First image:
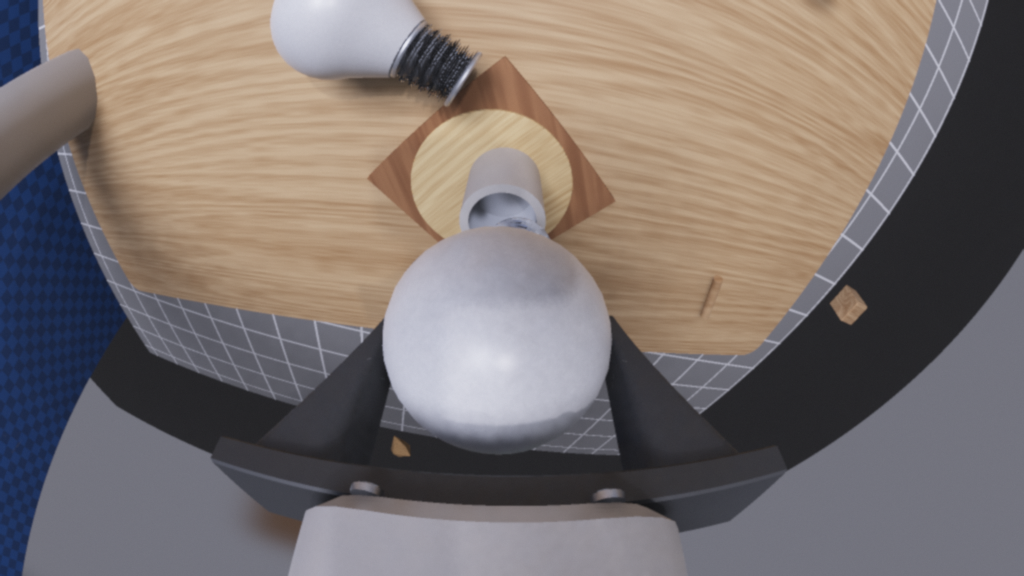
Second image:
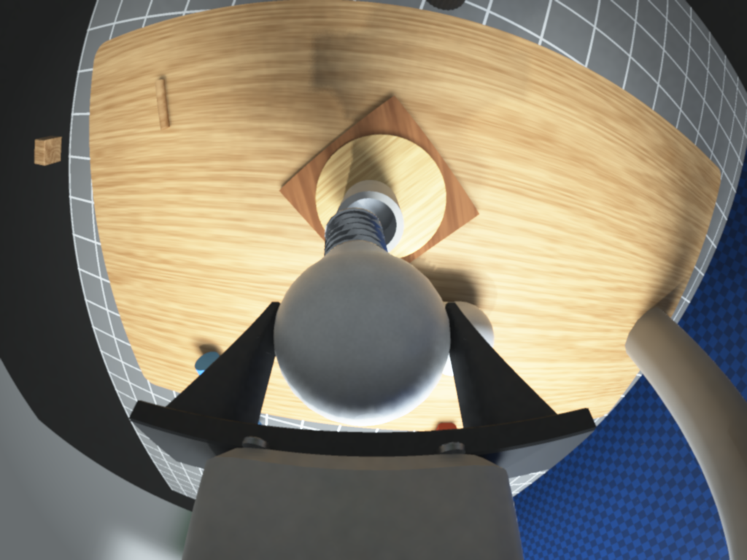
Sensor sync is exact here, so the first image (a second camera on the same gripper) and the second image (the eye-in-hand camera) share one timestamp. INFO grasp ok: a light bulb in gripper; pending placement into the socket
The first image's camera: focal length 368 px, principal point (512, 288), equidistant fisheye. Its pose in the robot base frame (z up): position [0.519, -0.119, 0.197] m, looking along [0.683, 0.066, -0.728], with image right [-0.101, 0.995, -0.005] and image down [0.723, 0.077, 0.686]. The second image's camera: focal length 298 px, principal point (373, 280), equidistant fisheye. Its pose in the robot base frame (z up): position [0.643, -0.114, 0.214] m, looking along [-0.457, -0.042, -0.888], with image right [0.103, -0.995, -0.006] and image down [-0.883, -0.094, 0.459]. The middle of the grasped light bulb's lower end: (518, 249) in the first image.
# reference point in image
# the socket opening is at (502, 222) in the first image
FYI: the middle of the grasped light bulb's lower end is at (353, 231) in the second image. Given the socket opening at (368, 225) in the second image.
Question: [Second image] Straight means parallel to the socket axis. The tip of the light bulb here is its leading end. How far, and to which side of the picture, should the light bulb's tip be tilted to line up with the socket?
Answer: 8° to the right

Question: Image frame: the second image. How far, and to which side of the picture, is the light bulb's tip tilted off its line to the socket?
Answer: 8° to the left

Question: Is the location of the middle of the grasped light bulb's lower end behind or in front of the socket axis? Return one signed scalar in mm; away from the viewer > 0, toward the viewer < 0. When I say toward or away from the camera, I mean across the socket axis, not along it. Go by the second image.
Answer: -1.0

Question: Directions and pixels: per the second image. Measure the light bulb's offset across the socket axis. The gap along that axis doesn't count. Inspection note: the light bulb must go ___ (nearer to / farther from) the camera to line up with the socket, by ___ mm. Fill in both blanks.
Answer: Farther from, 1.0 mm

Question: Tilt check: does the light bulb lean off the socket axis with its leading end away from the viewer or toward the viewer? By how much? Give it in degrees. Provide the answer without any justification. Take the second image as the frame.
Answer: 15° toward

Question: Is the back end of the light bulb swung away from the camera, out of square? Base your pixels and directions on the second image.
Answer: Yes
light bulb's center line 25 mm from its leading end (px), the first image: (511, 278)
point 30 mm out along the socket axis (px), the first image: (500, 271)
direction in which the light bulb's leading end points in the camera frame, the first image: [0.10, -0.46, 0.88]
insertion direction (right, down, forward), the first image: [0.01, -0.69, 0.73]
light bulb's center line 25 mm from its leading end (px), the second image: (356, 267)
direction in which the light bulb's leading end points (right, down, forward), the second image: [-0.09, -0.68, 0.73]
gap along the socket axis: 14.9 mm
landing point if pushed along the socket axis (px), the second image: (356, 221)
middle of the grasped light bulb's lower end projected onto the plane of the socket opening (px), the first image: (518, 226)

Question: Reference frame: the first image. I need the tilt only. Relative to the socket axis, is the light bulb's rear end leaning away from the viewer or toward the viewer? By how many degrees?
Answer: 15° toward

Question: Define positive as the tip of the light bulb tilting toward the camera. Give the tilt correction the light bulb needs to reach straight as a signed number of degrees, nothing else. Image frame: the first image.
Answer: 15
